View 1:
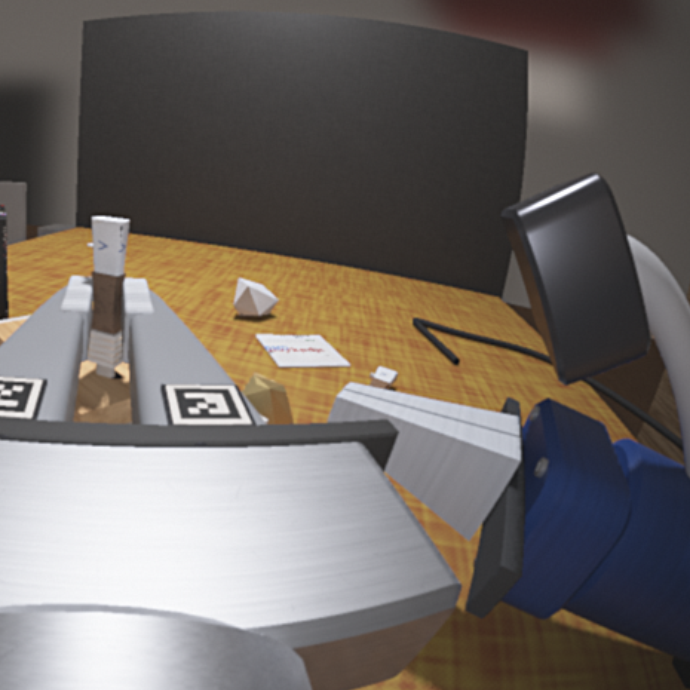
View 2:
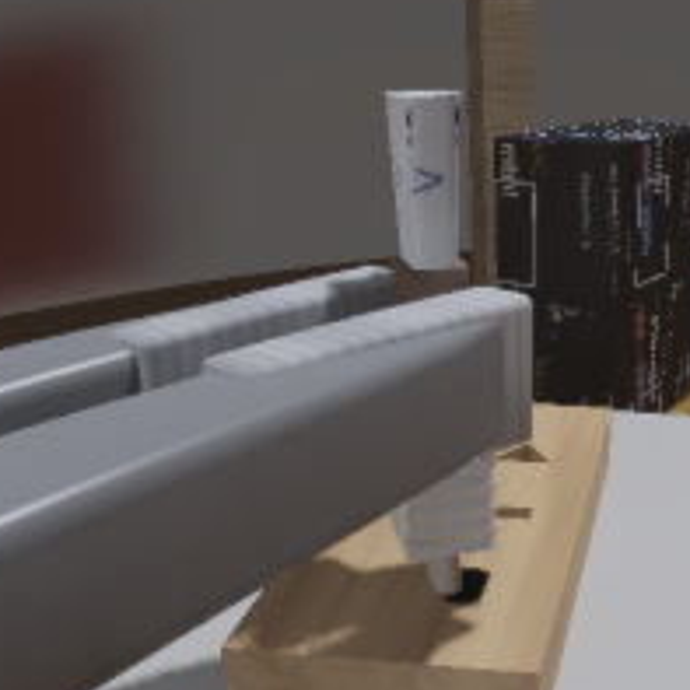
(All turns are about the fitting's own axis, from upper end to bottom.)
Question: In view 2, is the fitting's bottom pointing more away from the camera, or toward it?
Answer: away
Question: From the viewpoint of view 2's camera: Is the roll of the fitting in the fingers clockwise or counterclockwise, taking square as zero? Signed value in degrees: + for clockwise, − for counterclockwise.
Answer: 31
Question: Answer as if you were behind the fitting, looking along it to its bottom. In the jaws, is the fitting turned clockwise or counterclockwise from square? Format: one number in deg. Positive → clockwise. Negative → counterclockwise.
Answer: 31
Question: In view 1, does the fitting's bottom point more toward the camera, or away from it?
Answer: away
